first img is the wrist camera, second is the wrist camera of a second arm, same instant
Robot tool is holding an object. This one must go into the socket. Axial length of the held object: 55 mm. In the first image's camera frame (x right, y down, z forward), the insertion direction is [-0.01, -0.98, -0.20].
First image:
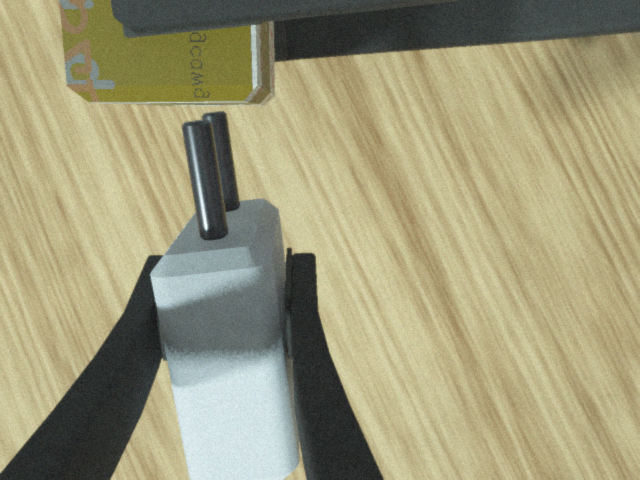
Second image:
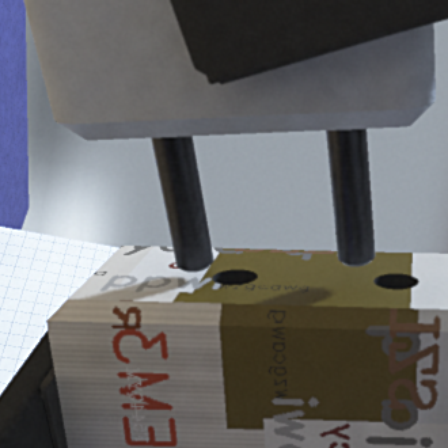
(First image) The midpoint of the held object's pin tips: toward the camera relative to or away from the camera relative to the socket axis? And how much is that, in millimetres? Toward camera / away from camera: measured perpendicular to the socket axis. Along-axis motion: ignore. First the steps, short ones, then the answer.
The first image: leading end at x=205, y=116, socket at x=201, y=103
The second image: leading end at x=276, y=263, socket at x=315, y=279
Let g be the gap along the axis, d the offset away from the first image's camera, and s the offset to the right in the first image
s ≈ 0.5 mm
In the first image it looks 1.9 mm out along the axis: 1.0 g + 0.01 d = 1.9
In the second image it looks -4.6 mm across the axis (right is positive): -0.96 d - 0.28 s = -4.6
Solving: g = 1.9 mm, d = 4.6 mm
Answer: Away, 4.6 mm
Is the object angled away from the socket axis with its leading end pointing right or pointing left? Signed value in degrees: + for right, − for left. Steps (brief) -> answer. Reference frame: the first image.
Leading end at x=205, y=116
50 mm back along its center line: x=249, y=398
If it were straight, that would be at x=218, y=409
The difference has a component of 31.7 px right
At about 5.73 px/mm, that's 31.7 / 5.73 = 5.5 mm
Its tail end leans asin(5.5 / 50) = 6° that way, so its leading end points left
Answer: -6
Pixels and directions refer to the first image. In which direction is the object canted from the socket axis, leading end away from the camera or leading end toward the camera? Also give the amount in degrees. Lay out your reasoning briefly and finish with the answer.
If it were straight, the object would be seen about 90° from end-on
It's seen about 93° from end-on
Its tail end leans 93 - 90 = 3° away from the camera, so its leading end points toward the camera
Answer: Toward, 3°
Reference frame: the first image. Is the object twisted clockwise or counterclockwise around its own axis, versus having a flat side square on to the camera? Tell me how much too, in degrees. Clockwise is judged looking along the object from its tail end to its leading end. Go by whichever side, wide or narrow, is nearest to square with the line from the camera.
Counterclockwise, 9°
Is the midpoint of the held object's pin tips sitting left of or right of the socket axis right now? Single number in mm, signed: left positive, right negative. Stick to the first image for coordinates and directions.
-0.5
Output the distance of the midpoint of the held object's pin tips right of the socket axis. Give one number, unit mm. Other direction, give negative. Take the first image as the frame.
+0.5
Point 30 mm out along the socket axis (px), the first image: x=210, y=296
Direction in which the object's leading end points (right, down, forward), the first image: [-0.11, -0.96, -0.27]
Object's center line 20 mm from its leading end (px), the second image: x=252, y=91
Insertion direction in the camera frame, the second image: [-0.02, 0.91, 0.41]
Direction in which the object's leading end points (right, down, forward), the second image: [0.05, 0.87, 0.50]
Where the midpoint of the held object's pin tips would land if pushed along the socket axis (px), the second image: x=276, y=277
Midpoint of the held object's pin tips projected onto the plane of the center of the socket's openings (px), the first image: x=205, y=104
